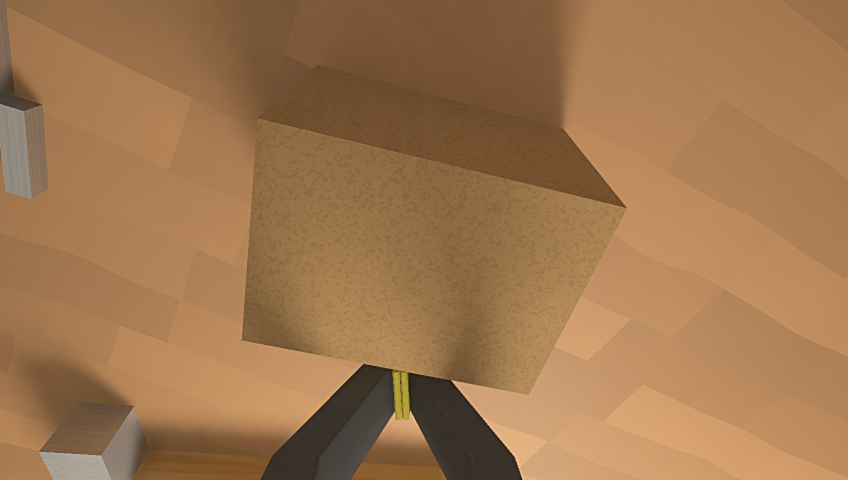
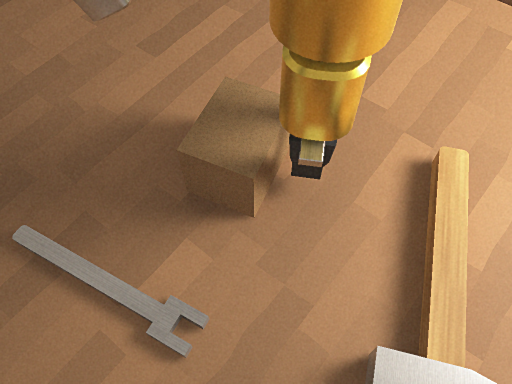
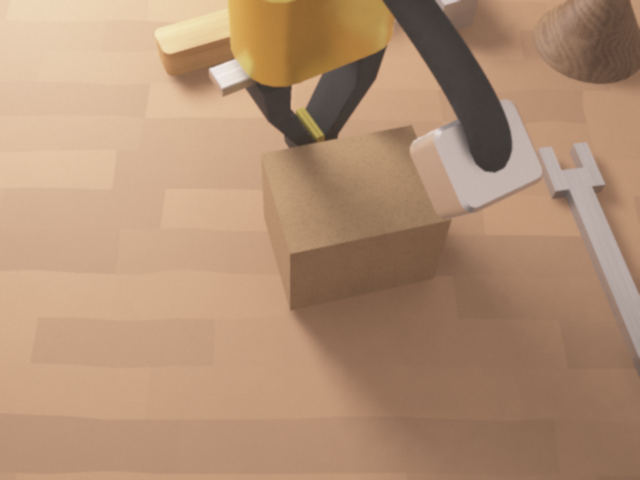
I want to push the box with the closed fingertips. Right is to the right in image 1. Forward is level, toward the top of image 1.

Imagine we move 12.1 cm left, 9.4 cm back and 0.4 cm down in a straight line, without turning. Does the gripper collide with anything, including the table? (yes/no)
yes
